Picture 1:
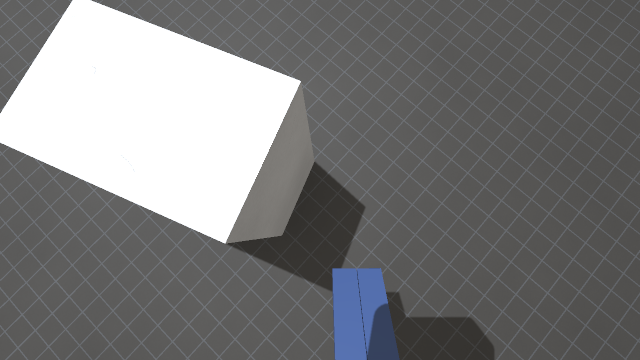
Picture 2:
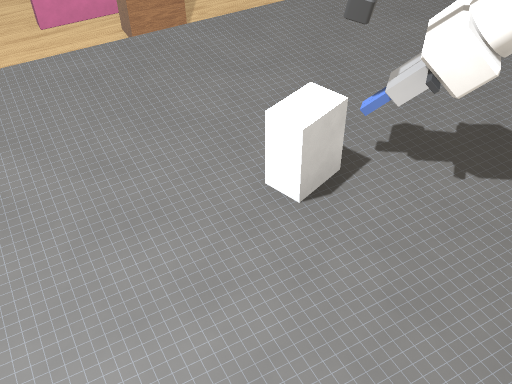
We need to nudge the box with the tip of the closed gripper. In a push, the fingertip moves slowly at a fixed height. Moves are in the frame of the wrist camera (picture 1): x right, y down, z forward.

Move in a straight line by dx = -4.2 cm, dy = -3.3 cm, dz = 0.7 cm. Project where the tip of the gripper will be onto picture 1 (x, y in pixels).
[238, 179]

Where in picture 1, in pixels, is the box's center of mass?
[211, 153]

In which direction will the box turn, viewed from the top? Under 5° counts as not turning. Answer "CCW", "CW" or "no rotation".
no rotation

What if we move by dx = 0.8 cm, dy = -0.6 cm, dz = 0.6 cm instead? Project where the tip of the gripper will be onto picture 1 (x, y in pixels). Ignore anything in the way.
[375, 255]

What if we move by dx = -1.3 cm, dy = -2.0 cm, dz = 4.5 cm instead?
[319, 206]
